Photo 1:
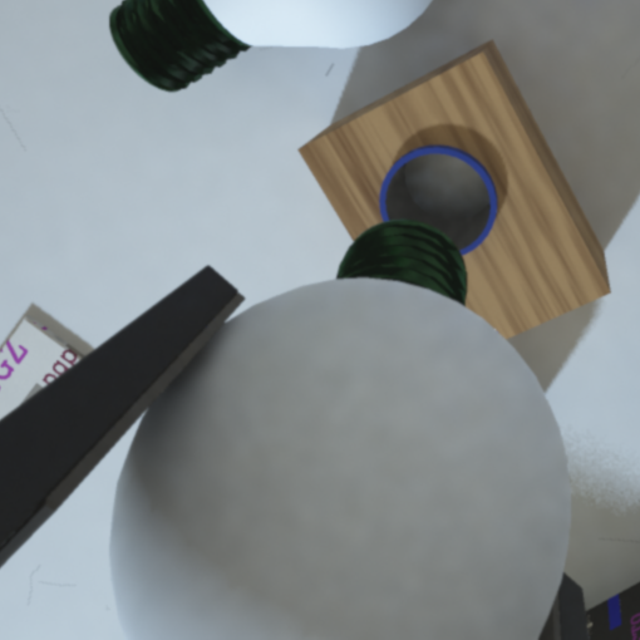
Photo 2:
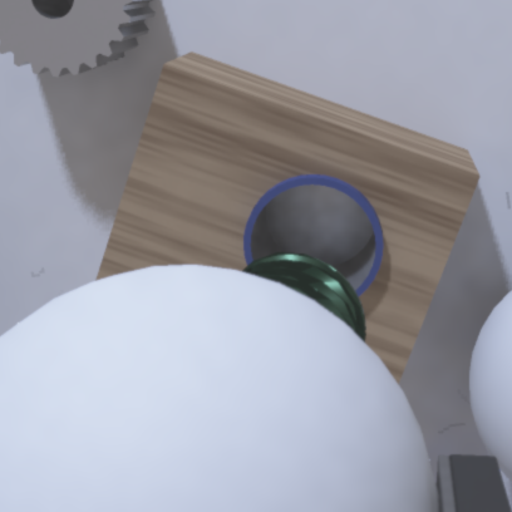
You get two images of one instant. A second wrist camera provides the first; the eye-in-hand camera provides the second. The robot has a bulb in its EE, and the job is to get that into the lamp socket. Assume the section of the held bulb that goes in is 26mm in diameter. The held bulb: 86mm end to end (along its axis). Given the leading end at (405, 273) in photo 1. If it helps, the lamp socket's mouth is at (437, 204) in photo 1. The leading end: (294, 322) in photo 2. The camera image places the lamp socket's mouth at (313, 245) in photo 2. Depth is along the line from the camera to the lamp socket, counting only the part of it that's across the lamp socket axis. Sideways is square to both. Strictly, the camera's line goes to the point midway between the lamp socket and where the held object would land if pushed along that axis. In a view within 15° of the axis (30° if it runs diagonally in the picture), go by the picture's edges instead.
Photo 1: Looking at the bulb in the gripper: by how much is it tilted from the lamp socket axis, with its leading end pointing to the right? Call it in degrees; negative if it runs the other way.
-6
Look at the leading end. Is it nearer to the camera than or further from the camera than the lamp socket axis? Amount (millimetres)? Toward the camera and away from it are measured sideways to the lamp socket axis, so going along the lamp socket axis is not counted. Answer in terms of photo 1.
0.0 mm
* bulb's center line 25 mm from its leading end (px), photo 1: (388, 345)
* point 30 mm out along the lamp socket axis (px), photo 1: (417, 249)
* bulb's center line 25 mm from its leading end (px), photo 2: (257, 388)
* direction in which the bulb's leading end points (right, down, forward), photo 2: [0.14, -0.17, 0.97]
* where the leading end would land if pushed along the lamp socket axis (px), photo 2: (313, 245)
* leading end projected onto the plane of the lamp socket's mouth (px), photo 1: (437, 204)
